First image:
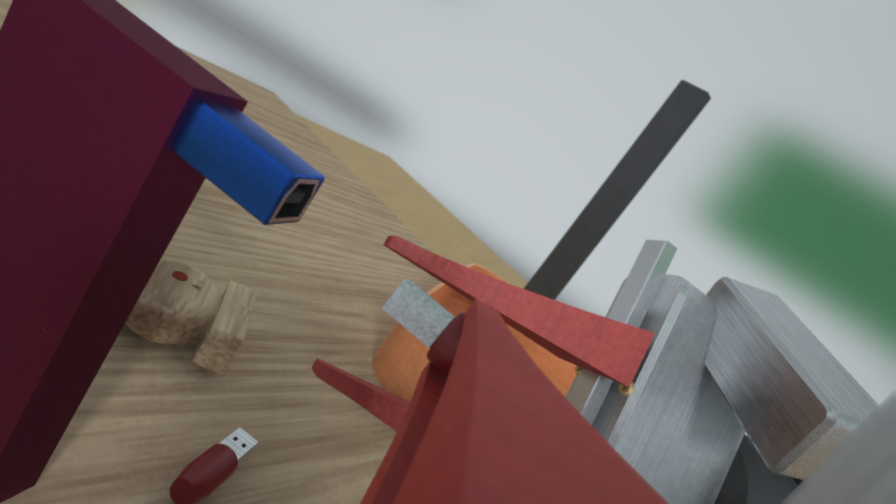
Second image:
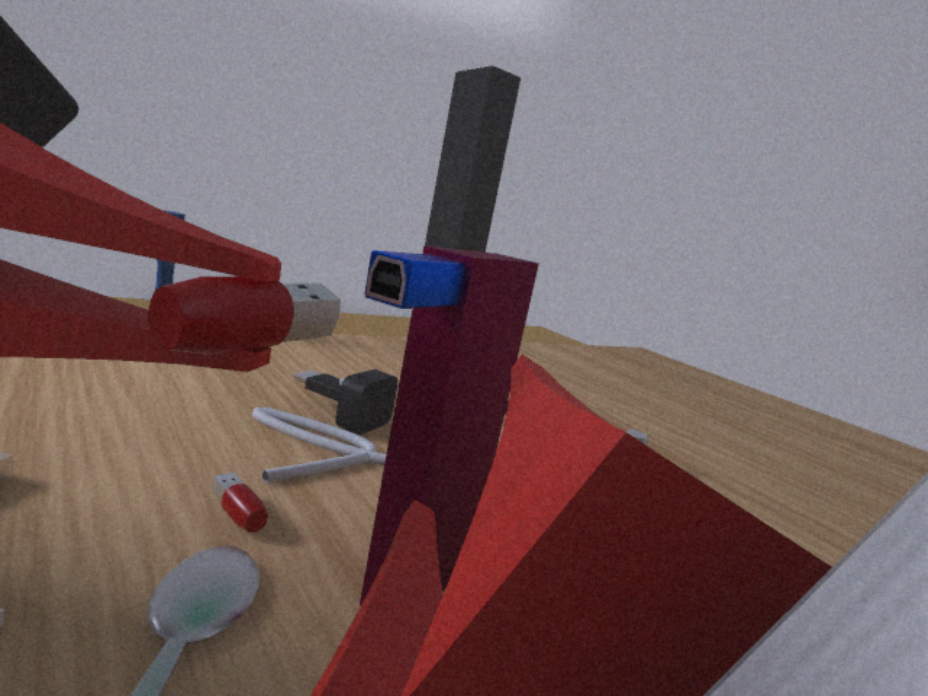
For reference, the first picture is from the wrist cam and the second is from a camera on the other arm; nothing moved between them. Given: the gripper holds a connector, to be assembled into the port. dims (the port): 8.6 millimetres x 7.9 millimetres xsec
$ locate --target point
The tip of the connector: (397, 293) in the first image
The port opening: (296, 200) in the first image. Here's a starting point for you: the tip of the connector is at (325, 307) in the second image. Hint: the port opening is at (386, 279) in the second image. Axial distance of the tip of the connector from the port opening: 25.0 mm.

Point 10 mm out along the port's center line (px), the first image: (336, 232)
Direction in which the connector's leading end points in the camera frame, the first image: [-0.77, -0.61, 0.18]
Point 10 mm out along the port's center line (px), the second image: (357, 279)
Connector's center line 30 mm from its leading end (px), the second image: (168, 318)
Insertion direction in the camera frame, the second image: [0.49, -0.10, 0.86]
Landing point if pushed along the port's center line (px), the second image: (403, 303)
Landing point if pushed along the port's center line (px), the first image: (301, 217)

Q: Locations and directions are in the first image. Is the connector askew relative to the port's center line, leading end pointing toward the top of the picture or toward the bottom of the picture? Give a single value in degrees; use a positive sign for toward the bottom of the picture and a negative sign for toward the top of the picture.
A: -1.6

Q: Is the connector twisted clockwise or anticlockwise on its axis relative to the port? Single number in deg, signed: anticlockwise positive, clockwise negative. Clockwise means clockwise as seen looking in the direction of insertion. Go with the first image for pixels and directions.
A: -18.2

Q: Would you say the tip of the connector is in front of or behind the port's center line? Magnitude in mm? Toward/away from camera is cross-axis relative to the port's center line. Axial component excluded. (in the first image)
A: Behind, 6.9 mm

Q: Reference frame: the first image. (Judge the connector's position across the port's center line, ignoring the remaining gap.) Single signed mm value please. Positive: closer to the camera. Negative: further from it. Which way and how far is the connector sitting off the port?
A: -6.9

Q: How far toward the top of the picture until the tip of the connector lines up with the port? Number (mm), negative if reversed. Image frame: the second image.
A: 5.6
